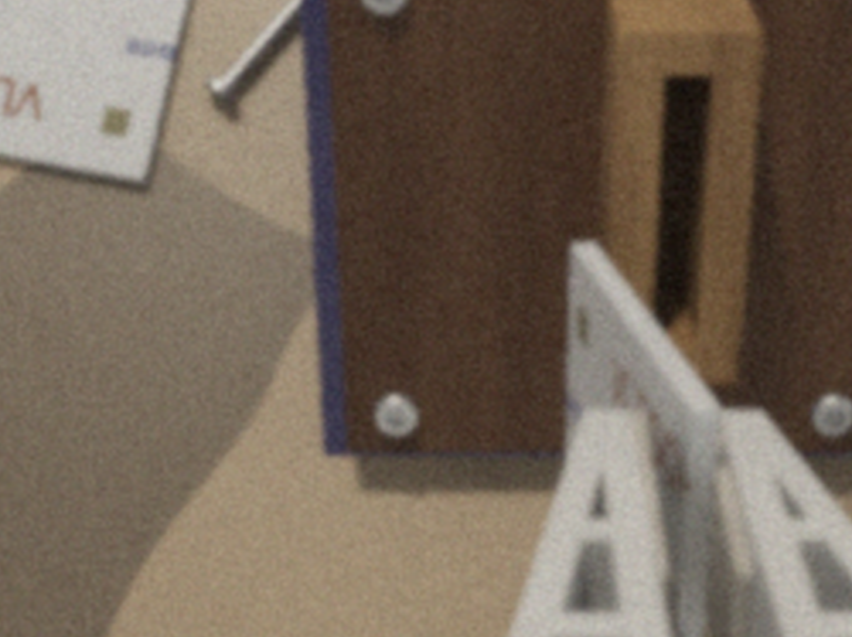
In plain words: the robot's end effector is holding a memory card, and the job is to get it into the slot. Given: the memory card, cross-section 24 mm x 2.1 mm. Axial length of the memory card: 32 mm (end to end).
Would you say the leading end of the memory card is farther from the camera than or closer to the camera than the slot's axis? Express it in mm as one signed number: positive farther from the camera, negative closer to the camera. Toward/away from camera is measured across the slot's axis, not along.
10.6

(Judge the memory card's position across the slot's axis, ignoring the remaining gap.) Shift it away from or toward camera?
Toward

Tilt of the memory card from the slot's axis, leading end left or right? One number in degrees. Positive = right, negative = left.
-14

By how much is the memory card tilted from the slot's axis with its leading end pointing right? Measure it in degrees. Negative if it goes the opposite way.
-14
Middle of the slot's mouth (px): [680, 217]
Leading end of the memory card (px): [578, 365]
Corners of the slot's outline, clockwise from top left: [663, 75], [713, 75], [696, 348], [650, 348]
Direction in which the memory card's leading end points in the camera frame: [-0.24, -0.46, 0.86]
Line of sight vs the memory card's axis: 31 deg
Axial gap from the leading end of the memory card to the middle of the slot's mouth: 4.7 mm
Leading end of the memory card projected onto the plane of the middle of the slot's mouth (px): [576, 342]
